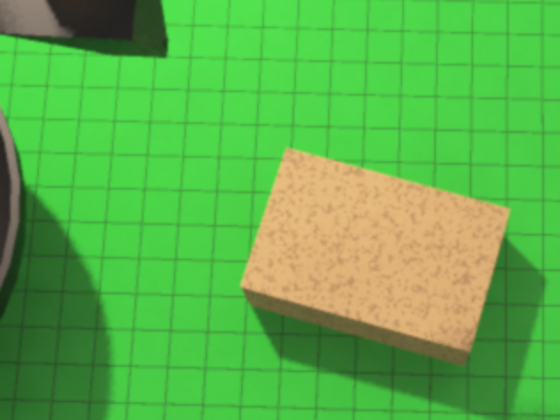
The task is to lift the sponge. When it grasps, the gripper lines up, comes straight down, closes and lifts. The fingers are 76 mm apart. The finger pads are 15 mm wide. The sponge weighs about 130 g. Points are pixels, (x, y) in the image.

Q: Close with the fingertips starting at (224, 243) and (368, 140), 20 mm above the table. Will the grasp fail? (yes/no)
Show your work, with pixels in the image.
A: Way in: clear.
The fingers overlap it by 7 mm from their tips.
They meet a corner or a slope.
That's too steep for friction to hold.
Answer: yes
